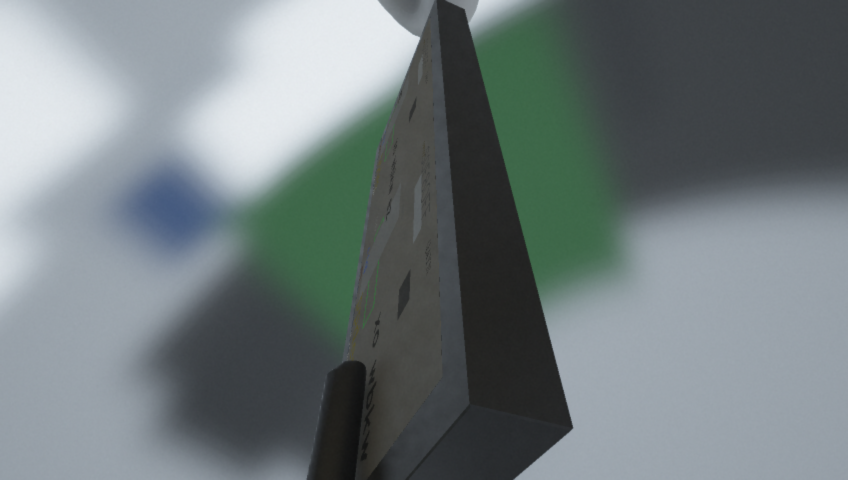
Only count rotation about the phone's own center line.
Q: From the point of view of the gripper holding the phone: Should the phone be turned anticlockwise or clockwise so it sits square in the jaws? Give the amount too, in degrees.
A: 22 degrees anticlockwise
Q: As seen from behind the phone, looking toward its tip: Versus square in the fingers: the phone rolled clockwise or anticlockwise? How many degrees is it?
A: 22 degrees clockwise
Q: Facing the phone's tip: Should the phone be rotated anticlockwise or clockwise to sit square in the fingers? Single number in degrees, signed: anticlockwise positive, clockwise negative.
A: -22
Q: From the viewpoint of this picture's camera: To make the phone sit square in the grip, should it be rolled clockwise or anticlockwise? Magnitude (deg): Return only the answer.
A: 22 degrees anticlockwise
